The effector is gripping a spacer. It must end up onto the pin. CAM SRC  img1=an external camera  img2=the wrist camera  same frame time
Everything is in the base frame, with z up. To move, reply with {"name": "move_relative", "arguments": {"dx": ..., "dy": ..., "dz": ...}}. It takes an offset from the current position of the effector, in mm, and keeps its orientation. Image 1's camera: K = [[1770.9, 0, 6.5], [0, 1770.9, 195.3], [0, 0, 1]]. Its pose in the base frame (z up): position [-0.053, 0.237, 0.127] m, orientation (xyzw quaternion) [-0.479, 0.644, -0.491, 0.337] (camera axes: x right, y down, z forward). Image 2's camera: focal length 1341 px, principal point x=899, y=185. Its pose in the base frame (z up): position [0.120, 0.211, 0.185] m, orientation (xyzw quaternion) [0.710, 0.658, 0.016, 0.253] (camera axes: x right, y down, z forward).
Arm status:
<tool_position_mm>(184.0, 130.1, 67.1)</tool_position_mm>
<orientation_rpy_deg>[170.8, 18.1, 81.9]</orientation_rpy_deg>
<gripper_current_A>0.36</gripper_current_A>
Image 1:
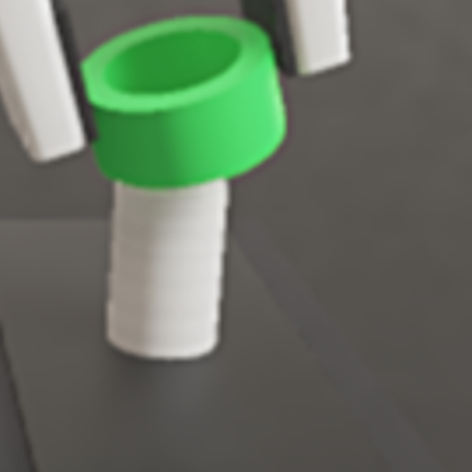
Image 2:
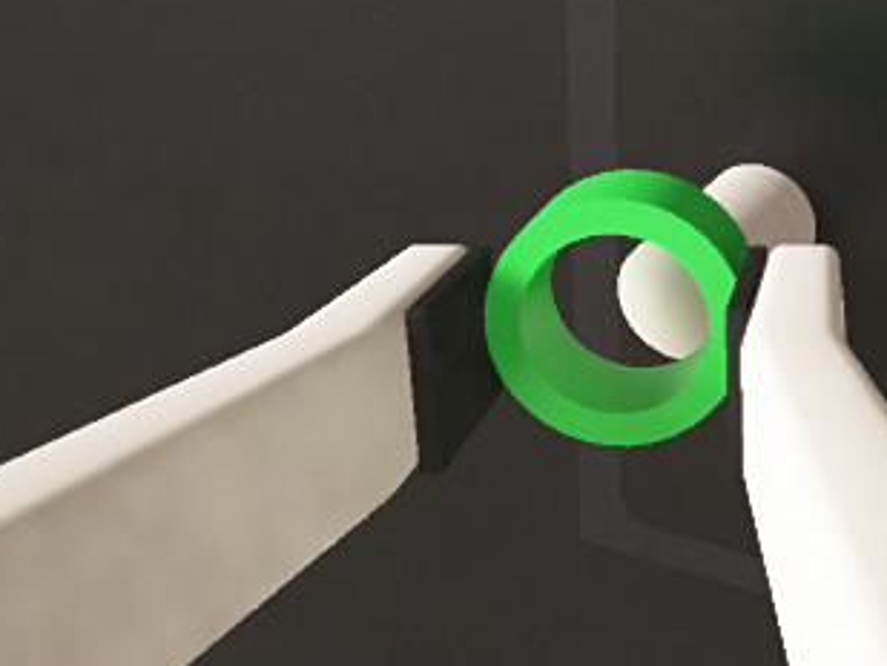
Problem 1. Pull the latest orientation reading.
[170.8, 18.1, 81.9]
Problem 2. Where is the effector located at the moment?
(184.0, 130.1, 67.1)
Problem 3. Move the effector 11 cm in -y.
{"name": "move_relative", "arguments": {"dx": 0.0, "dy": -110.0, "dz": 0.0}}
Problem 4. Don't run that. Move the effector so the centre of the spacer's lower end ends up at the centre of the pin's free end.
{"name": "move_relative", "arguments": {"dx": 6.4, "dy": -0.3, "dz": -8.3}}
